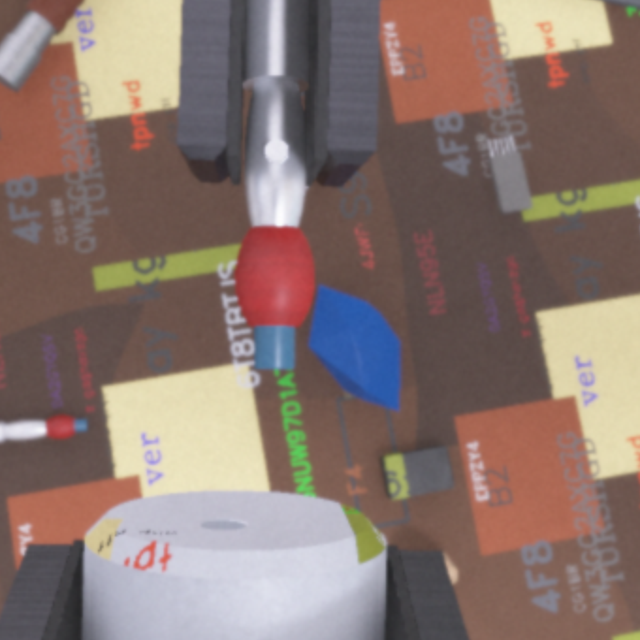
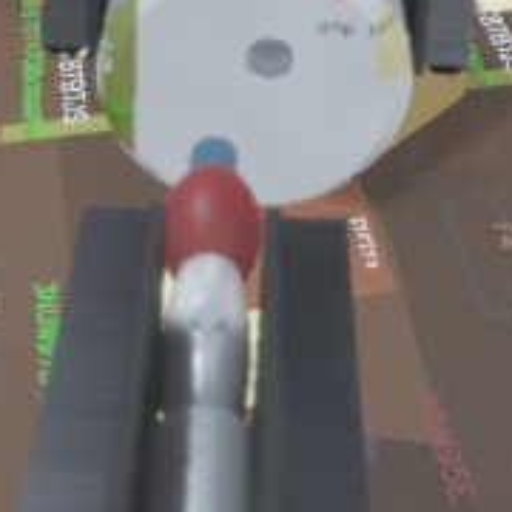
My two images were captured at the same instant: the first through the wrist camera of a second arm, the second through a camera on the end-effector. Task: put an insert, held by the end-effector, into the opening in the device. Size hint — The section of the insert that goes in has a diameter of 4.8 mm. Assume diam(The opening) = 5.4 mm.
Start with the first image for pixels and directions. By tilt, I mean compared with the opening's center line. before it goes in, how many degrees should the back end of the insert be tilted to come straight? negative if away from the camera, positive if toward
+3°
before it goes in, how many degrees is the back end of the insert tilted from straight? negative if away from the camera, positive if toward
-3°
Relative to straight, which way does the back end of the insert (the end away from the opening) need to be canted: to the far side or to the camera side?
Camera side
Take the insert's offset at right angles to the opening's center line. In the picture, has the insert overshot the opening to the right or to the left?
It has overshot to the right.
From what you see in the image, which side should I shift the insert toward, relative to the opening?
The left
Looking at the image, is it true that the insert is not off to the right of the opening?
No
